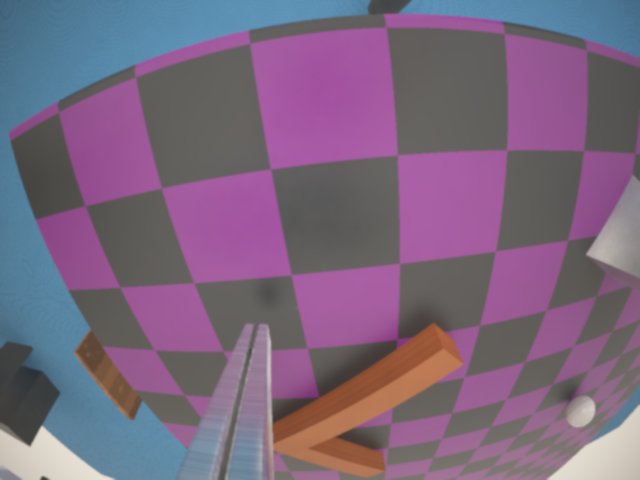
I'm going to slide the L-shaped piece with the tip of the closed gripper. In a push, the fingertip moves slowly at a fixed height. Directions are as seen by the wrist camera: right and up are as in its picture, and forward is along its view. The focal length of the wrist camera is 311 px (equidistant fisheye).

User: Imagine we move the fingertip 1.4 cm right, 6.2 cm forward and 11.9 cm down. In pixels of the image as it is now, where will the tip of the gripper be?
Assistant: [302, 453]

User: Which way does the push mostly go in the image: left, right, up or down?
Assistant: down

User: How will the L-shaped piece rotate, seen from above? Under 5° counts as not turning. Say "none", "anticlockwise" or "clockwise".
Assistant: anticlockwise
